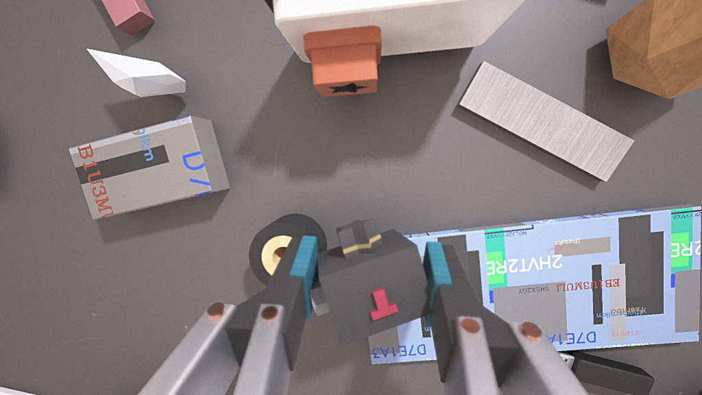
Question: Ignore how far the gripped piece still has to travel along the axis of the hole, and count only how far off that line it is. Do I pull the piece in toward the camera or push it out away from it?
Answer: Push it out away from the camera, 7 mm.

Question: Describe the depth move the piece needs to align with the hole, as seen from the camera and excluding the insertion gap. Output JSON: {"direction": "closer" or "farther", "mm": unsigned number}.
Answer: {"direction": "farther", "mm": 7}

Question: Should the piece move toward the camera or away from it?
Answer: away

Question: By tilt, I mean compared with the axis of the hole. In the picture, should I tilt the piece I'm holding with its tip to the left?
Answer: No

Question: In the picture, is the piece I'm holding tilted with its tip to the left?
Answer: Yes

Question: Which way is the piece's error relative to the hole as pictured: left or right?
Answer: Left

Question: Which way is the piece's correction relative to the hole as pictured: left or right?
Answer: Right
